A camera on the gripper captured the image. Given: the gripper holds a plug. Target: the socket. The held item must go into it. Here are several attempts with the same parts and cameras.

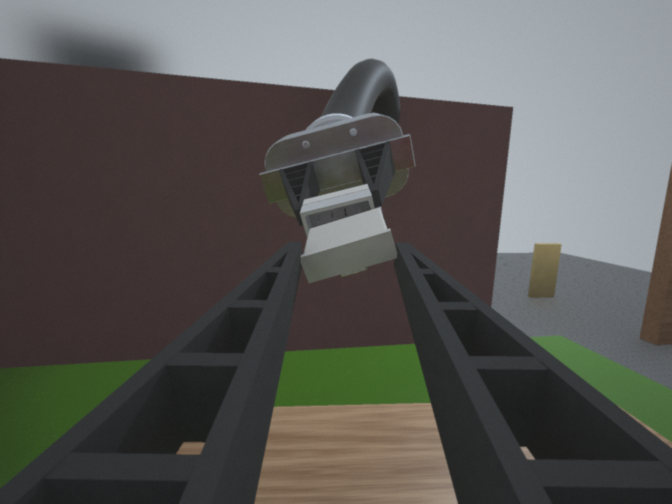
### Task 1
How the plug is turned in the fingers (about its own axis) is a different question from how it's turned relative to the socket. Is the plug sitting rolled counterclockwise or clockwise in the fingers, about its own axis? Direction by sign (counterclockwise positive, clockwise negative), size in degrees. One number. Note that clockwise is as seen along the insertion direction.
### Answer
18

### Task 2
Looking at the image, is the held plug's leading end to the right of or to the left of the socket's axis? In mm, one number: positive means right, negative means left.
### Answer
2.9

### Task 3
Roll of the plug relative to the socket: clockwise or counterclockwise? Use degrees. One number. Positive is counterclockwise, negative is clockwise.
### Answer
4

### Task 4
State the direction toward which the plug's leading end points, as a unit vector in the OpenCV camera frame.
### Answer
[0.01, -0.38, 0.92]

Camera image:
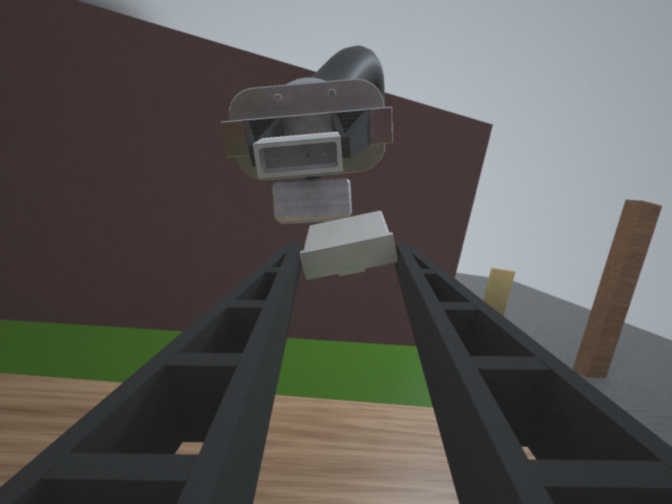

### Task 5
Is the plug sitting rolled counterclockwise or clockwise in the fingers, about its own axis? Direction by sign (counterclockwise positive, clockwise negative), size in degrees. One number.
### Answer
13

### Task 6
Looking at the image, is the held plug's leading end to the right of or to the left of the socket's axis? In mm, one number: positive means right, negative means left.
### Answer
17.1

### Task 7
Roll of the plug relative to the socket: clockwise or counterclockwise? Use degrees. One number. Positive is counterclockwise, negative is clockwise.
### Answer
8

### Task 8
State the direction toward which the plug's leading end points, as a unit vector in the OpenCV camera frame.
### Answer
[0.01, -0.38, 0.92]

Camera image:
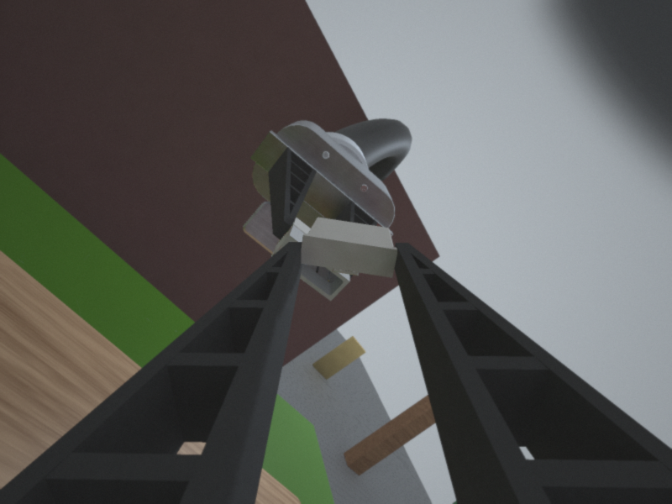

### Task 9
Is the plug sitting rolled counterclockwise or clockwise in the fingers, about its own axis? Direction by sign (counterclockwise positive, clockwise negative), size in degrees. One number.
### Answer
-8

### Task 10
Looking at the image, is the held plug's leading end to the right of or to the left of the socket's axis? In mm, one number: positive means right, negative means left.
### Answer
14.4

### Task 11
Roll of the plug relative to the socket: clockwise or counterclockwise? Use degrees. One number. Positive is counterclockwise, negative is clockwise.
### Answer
33

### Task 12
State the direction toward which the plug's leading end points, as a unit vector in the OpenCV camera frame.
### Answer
[0.08, -0.31, 0.95]

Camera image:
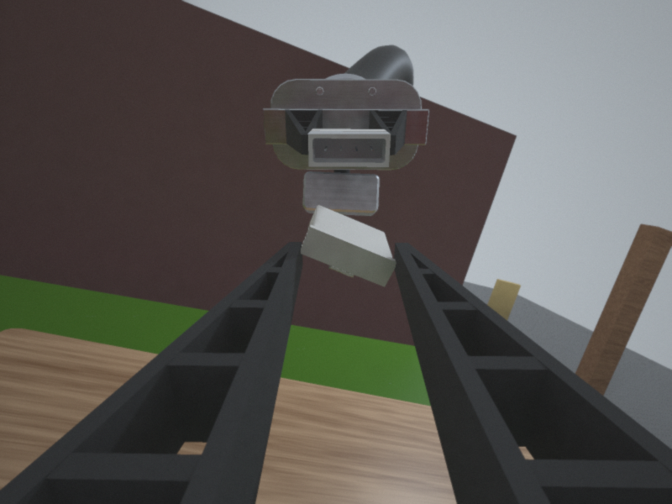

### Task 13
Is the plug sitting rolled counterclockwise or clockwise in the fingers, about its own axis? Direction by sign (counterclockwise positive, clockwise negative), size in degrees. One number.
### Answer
-23

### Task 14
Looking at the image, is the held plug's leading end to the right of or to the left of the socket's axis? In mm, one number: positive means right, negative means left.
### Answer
-0.6

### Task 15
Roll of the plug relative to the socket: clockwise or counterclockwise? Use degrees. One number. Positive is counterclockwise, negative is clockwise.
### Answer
-23

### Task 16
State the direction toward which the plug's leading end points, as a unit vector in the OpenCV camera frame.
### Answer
[0.01, -0.38, 0.92]

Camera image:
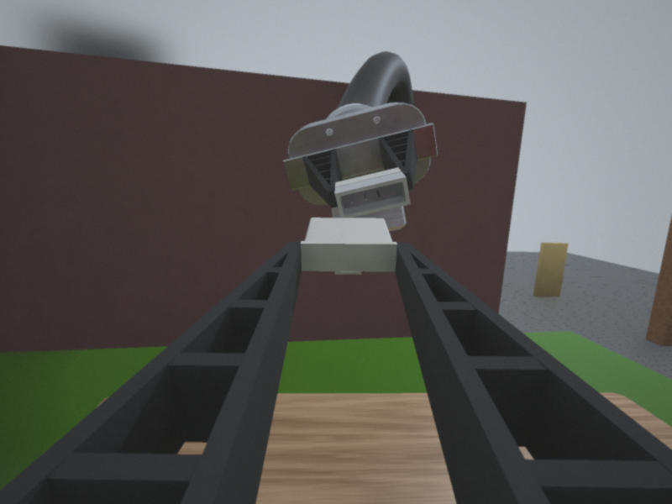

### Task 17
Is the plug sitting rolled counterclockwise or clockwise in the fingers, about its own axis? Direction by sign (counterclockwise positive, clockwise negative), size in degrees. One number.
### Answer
0

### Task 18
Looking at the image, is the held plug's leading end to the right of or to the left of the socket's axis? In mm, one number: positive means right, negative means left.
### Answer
-12.0

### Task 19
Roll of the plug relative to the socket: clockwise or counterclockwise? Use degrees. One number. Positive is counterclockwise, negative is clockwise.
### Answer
-14

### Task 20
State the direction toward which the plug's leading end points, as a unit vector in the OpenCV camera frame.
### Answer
[0.01, -0.38, 0.92]

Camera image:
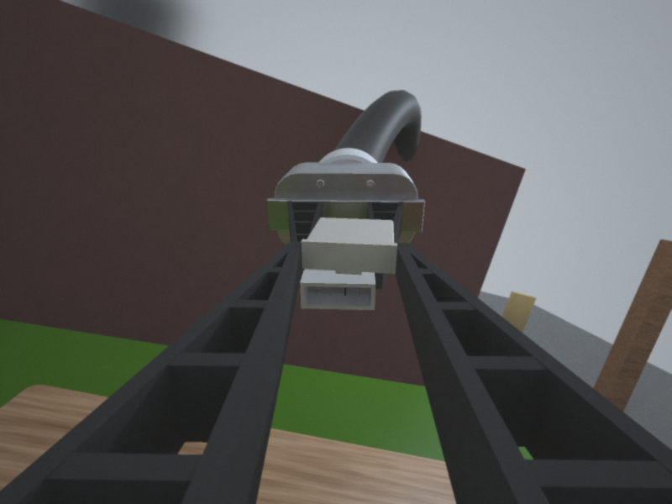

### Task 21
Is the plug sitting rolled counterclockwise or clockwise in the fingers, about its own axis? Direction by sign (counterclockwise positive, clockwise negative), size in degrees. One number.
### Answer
0

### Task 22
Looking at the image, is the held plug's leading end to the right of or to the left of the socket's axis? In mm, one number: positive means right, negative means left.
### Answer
5.5

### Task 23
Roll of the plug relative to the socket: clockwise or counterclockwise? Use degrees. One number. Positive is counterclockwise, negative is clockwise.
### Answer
0

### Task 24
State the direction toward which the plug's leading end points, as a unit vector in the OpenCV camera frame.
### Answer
[0.13, -0.37, 0.92]

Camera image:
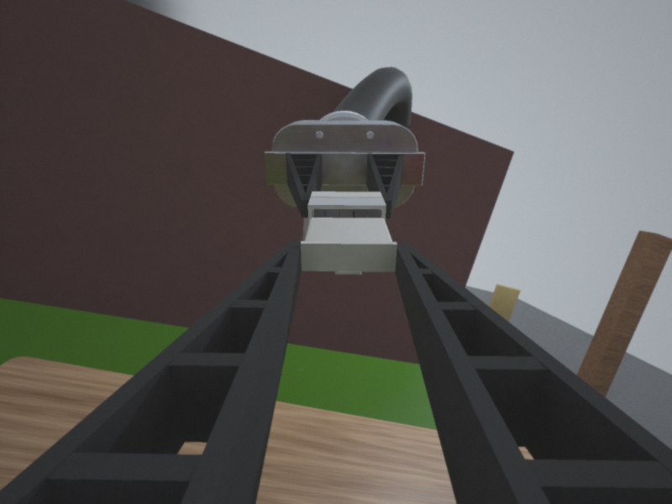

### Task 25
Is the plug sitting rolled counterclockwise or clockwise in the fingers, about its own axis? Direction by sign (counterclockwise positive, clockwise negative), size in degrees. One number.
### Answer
0

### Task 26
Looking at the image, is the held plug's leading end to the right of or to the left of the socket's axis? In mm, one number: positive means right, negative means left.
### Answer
0.0

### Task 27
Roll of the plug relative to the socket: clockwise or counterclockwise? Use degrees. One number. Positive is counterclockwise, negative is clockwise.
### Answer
0

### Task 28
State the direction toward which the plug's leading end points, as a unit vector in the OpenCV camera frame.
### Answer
[0.01, -0.38, 0.92]
